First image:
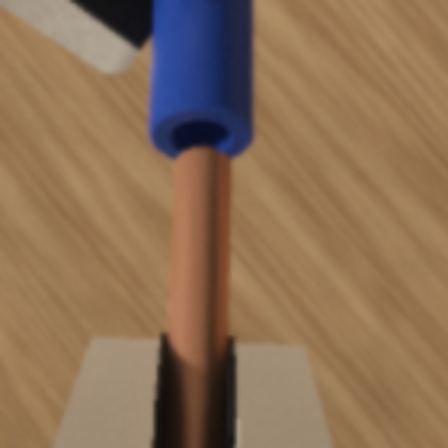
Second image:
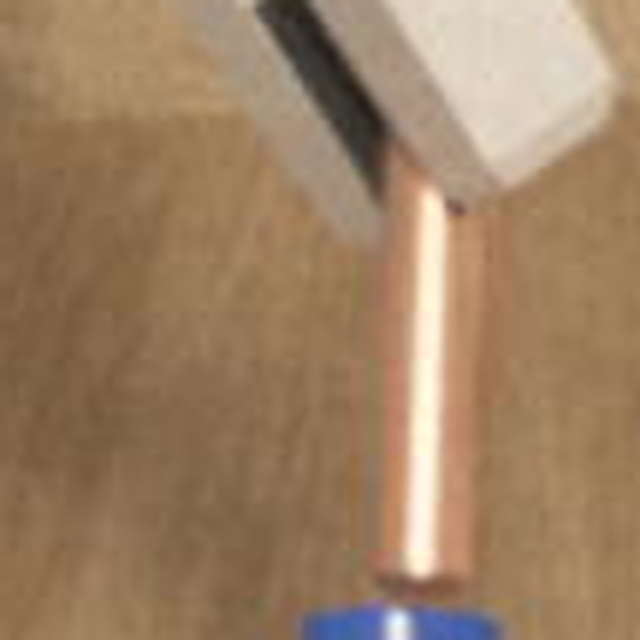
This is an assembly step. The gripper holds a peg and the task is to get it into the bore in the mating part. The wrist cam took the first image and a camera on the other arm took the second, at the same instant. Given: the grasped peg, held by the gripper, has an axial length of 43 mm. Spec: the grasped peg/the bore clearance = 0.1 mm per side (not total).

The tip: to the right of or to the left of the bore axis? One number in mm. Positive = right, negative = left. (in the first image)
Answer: +0.3

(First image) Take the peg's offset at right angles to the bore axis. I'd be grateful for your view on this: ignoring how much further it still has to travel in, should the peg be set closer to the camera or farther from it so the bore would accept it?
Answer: closer

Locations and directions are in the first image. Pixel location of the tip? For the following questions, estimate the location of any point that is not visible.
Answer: [203, 157]

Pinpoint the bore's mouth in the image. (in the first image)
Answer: [200, 138]

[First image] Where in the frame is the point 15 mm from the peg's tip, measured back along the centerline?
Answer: [199, 294]

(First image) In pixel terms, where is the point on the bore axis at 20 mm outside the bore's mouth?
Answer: [196, 321]

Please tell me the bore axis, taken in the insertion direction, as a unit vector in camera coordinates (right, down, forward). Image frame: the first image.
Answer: [0.04, -0.79, 0.61]

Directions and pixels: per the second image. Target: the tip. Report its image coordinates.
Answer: [420, 592]

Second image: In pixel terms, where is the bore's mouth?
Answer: [400, 618]

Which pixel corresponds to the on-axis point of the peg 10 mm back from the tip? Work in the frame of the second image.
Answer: [427, 402]

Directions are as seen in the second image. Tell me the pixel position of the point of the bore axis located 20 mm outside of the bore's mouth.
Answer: [408, 239]

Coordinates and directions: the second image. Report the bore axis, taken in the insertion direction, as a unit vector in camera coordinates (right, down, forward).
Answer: [-0.02, 0.98, -0.20]

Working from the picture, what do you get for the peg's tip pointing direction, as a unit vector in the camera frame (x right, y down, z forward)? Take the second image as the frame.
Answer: [-0.04, 0.98, -0.20]

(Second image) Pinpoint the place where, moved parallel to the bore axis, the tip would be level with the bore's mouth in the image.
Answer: [419, 620]

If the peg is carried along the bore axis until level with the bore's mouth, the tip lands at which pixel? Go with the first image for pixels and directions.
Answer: [204, 145]

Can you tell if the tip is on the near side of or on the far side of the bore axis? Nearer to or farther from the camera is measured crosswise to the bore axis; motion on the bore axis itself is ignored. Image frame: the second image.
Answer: Far side
